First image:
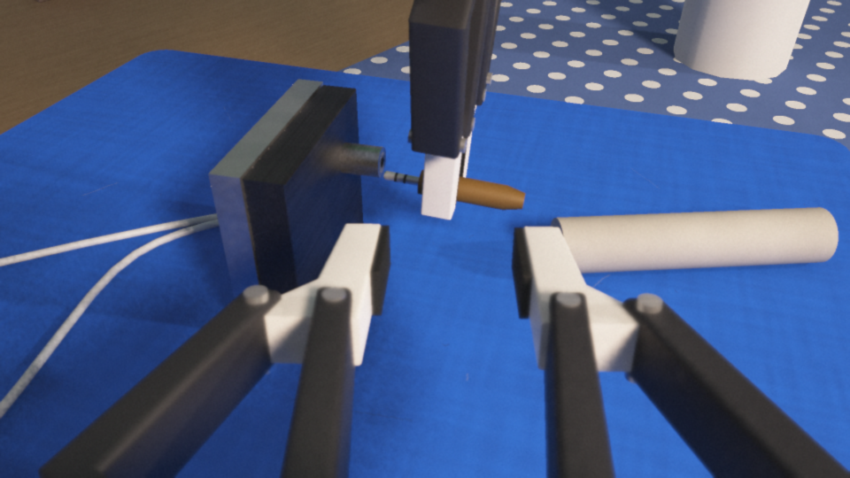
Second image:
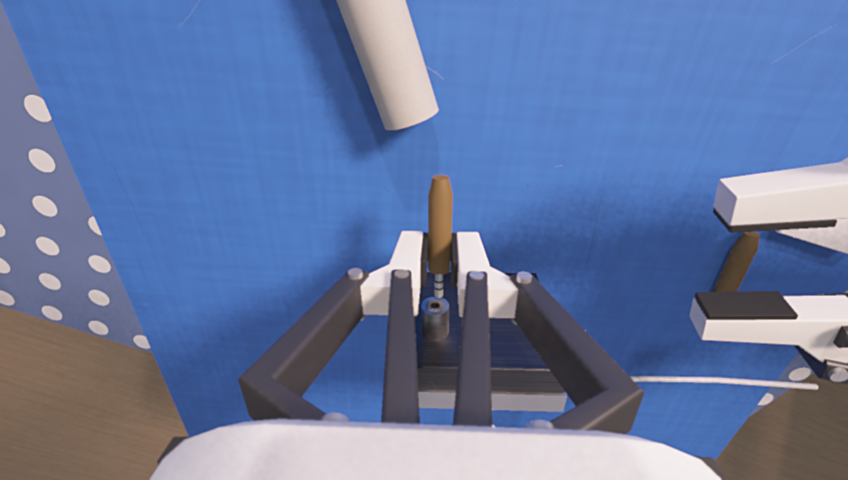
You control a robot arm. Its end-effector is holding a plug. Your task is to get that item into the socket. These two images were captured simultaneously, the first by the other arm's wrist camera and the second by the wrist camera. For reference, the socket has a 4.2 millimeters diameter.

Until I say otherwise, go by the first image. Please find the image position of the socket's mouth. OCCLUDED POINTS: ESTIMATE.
(382, 162)
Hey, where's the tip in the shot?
(384, 175)
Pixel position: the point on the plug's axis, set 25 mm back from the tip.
(448, 187)
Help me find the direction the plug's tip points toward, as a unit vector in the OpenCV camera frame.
[-0.97, -0.19, 0.14]
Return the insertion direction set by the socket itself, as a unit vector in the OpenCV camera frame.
[-0.98, -0.14, 0.17]
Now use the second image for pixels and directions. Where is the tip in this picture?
(438, 296)
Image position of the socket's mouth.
(435, 305)
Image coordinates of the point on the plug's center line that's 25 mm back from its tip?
(439, 245)
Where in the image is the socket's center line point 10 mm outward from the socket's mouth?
(435, 286)
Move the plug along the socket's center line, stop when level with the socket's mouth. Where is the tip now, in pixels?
(438, 298)
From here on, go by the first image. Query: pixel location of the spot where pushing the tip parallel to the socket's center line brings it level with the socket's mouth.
(381, 174)
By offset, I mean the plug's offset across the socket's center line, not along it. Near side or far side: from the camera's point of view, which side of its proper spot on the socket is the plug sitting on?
Far side
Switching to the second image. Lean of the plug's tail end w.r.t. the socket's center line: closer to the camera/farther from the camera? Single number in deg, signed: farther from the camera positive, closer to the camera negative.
+3
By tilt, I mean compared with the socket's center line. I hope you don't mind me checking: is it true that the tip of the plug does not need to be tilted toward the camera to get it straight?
Yes
